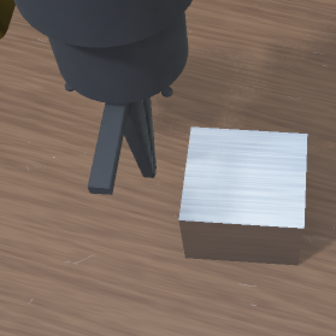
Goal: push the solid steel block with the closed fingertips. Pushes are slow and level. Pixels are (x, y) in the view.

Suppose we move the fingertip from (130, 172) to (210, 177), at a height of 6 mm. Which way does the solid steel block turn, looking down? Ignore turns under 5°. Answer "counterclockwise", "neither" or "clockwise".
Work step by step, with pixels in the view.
In the view, it goes mostly right.
The center of mass is at (245, 197). Projected to the push's height, it's at (245, 212).
The push's line passes above the center of mass.
Pushing right, above the center of mass, turns it clockwise.
Answer: clockwise
